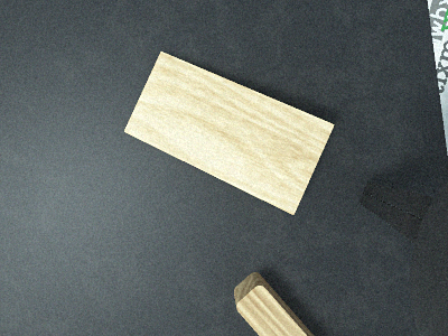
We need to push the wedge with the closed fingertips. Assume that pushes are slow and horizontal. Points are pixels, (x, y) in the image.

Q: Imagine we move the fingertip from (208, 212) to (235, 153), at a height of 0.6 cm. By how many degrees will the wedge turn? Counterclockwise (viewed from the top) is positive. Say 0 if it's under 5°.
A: 0
